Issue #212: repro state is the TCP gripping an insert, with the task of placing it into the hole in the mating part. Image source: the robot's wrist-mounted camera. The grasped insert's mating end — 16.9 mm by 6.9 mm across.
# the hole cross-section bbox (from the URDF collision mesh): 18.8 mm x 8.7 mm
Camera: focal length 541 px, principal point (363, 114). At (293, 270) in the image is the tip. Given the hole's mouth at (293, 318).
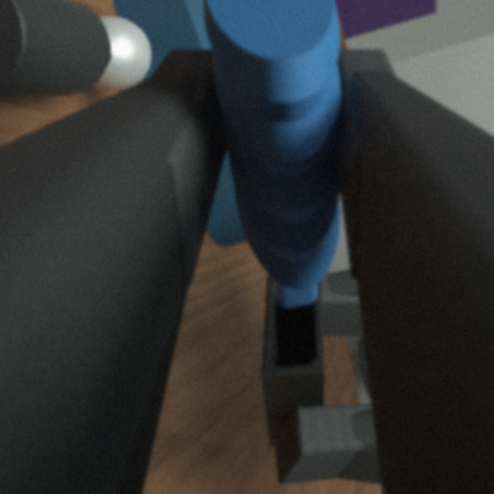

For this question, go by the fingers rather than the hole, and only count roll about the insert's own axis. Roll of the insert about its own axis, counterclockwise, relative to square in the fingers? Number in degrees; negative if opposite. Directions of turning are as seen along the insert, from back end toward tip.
8
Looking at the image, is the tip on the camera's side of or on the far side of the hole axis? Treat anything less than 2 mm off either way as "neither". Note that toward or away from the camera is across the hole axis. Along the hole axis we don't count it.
far side
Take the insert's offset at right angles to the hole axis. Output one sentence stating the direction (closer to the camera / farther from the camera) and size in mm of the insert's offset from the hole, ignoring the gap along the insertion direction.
The insert is 4.5 mm farther from the camera.
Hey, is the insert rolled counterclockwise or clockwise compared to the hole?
counterclockwise
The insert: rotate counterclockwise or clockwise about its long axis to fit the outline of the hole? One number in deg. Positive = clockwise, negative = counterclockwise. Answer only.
8
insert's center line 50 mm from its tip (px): (272, 41)
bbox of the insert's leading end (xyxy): [272, 237, 315, 308]
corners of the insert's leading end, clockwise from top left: (272, 242), (303, 237), (315, 302), (281, 308)
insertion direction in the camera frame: [-0.06, 0.79, 0.62]
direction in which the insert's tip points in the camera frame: [-0.03, 0.78, 0.62]
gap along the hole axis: 8.9 mm
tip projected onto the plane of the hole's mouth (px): (294, 298)
